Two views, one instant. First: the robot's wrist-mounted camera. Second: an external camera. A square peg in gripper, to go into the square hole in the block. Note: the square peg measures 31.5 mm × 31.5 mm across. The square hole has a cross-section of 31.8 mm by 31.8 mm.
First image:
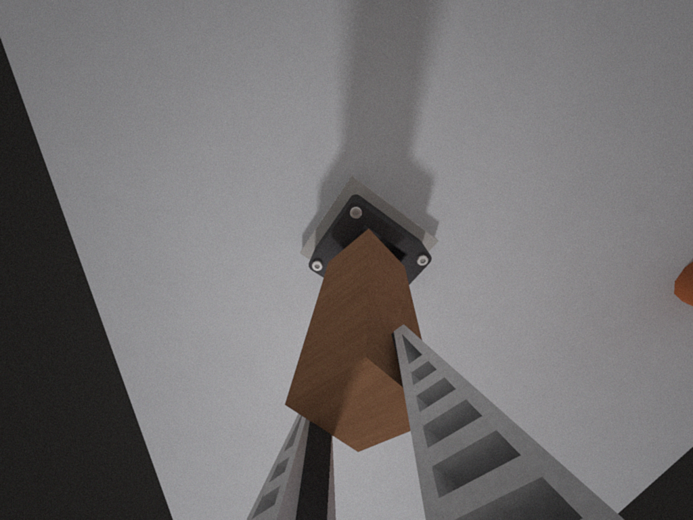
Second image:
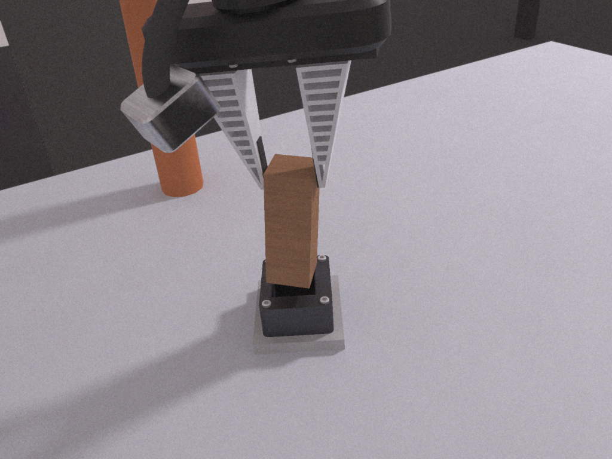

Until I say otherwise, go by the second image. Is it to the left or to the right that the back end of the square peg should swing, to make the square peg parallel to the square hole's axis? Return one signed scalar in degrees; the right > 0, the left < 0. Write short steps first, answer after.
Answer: Tip at (292, 272)
50 mm back along its center line: (292, 214)
If it were straight, that would be at (286, 214)
The difference has a component of 6.2 px to the right
At about 1.45 px/mm, that's 6.2 / 1.45 = 4.3 mm
Its back end leans asin(4.3 / 50) = 5° that way, so its tip points to the left
=> -5

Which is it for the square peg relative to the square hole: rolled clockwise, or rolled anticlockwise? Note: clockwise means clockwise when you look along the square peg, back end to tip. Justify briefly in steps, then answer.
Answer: Across its tip, its midline runs from (271, 269) to (313, 275)
Matched to the square hole, that would run from (270, 272) to (313, 272)
So it's rolled about 12° clockwise
=> clockwise

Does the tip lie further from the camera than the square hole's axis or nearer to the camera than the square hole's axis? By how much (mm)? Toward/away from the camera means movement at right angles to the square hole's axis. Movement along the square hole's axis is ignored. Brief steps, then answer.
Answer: The second image: tip at (292, 272), square hole at (293, 281)
The first image: tip at (366, 264), square hole at (369, 259)
Let g be the gap along the axis, d the offset away from the second image's camera, and s the offset to the right in the second image
s ≈ -0.2 mm
In the second image it looks 6.8 mm out along the axis: 0.78 g + 0.62 d = 6.8
In the first image it looks -2.4 mm across the axis (right is positive): 0.78 d - 0.63 s = -2.4
Solving: g = 11.3 mm, d = -3.2 mm
=> 3.2 mm nearer

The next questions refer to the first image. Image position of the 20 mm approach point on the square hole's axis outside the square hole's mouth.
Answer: (371, 274)

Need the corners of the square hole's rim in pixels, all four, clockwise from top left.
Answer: (364, 225), (406, 254), (374, 290), (334, 264)

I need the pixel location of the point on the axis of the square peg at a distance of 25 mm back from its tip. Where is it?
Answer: (365, 288)

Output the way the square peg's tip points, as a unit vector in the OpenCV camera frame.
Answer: [0.07, -0.48, 0.88]

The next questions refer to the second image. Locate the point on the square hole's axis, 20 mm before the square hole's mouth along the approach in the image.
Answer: (291, 260)

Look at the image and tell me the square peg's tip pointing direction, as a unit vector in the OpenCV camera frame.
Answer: [-0.02, 0.84, 0.54]

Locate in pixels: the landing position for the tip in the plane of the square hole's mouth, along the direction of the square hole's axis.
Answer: (293, 284)

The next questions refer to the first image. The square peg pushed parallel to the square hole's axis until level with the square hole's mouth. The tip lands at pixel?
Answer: (365, 256)
